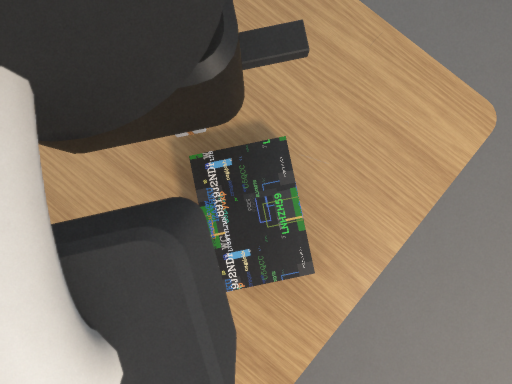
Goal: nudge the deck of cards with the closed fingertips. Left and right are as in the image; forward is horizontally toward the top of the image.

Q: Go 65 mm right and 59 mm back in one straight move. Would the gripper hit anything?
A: Yes
